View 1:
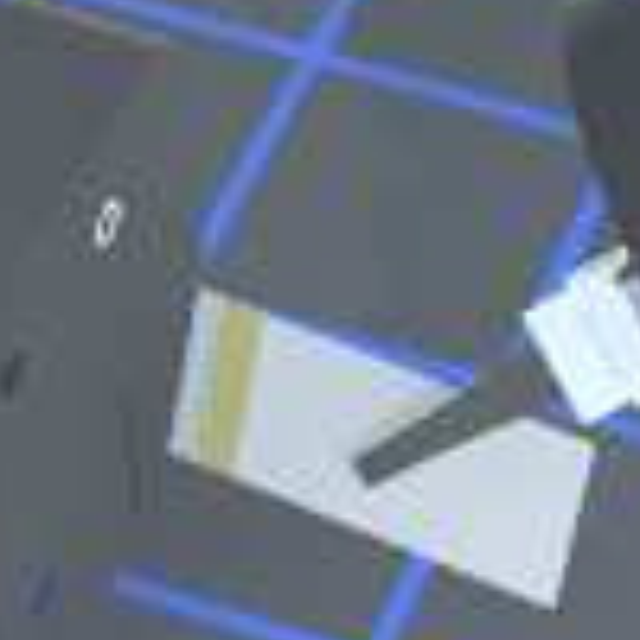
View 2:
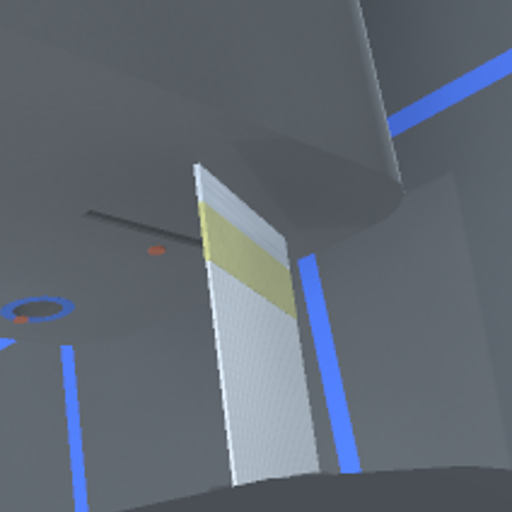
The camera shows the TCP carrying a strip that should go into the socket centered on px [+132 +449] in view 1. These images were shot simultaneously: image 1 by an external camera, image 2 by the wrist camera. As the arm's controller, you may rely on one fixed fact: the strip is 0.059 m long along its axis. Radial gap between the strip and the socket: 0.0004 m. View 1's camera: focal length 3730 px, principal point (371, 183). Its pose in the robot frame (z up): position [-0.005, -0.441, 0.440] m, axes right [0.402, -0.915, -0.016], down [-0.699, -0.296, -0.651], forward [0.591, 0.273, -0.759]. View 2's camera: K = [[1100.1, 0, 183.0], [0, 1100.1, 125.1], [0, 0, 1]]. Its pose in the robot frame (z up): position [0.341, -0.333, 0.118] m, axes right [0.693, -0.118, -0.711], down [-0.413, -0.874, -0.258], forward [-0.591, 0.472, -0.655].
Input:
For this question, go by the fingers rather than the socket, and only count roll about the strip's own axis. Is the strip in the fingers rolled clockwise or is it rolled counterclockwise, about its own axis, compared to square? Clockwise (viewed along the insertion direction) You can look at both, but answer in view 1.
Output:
Counterclockwise
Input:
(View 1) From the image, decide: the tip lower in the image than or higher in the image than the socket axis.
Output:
Higher
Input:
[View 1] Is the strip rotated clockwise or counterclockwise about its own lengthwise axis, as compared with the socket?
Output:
Clockwise
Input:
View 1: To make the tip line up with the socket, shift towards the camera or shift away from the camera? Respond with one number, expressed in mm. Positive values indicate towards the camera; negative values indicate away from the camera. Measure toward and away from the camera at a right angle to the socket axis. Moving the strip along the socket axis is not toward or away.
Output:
5
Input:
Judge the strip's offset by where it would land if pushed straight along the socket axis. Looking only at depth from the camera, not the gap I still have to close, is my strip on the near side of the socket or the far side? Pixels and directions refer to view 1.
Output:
It's on the far side.
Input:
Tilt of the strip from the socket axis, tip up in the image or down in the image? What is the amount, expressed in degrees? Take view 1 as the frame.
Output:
3° up
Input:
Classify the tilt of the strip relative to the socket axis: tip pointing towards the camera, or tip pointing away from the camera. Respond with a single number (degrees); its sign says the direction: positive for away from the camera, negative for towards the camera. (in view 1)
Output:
0
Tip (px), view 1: (184, 370)
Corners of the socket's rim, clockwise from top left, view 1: (127, 384), (140, 505), (136, 512), (123, 391)
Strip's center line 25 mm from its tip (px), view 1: (346, 435)
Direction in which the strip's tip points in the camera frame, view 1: [-0.90, -0.35, 0.28]
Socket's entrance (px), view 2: (178, 237)
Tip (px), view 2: (243, 205)
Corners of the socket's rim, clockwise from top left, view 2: (83, 215), (91, 211), (260, 257), (253, 260)
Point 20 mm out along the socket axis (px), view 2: (199, 405)
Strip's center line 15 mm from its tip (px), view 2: (262, 340)
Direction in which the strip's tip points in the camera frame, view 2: [-0.10, -0.90, 0.43]
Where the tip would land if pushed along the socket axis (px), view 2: (241, 190)
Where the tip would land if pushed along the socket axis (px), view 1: (172, 366)
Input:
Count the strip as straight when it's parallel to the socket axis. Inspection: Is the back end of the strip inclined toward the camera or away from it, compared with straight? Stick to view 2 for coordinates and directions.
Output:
The back end is inclined 3° away from the camera.
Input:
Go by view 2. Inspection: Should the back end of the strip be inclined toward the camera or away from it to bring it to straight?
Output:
The back end should be inclined 3° toward the camera.
